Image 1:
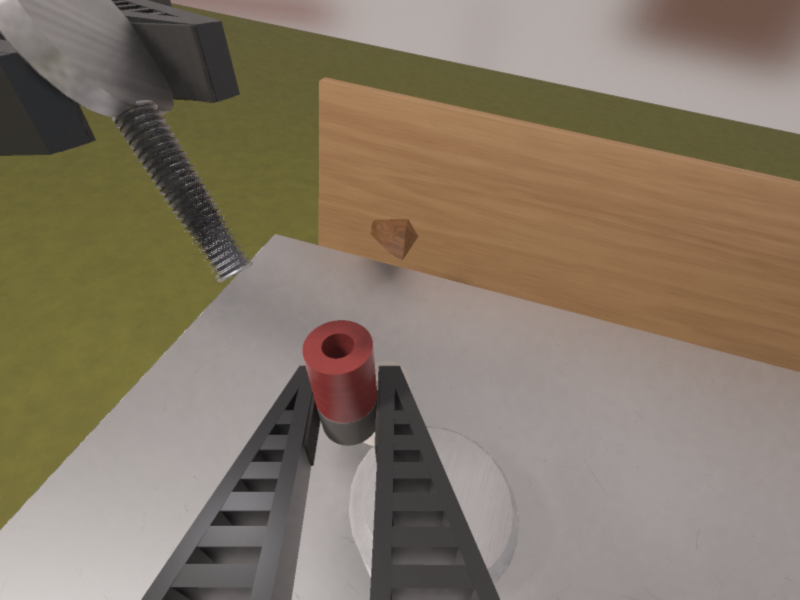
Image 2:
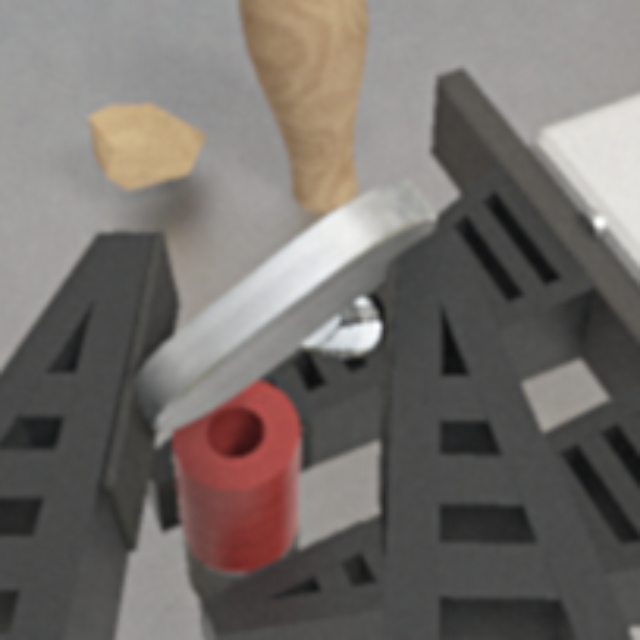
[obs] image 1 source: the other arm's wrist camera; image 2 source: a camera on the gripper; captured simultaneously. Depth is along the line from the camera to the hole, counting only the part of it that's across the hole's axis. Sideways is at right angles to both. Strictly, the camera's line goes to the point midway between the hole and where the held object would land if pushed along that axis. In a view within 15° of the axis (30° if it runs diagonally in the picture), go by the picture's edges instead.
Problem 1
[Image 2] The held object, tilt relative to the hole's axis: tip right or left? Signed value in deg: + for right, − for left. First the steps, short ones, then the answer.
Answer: Tip at [351, 326]
30 mm back along its center line: [297, 308]
If it were straight, that would be at [357, 111]
The difference has a component of 67.0 px left
At about 12.0 px/mm, that's 67.0 / 12.0 = 5.6 mm
Its tail end leans asin(5.6 / 30) = 11° that way, so its tip points right
Answer: 11
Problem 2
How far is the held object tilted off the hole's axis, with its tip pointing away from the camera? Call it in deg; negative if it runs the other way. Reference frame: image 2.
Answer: 34
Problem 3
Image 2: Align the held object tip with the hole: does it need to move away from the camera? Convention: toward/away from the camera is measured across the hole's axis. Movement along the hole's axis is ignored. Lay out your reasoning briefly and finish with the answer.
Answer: Image 2: tip at [351, 326], hole at [236, 432]
Image 1: tip at [236, 273], hole at [337, 345]
Let g be the gap along the axis, d the offset away from image 2's camera, and s the offset to the right in image 2
s ≈ 12.6 mm
In image 2 it looks 9.0 mm out along the axis: 0.55 g + 0.84 d - 0.06 s = 9.0
In image 1 it looks 13.4 mm out along the axis: 0.65 g - 0.46 d - 0.61 s = 13.4
Solving: g = 27.8 mm, d = -6.6 mm
Answer: Yes
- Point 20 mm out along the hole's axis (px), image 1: [324, 272]
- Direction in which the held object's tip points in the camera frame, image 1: [0.44, 0.85, 0.28]
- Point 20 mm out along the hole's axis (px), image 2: [229, 325]
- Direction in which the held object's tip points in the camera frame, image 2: [0.11, 0.30, 0.95]
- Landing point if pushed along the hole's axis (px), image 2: [346, 478]
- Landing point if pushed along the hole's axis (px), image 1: [276, 381]
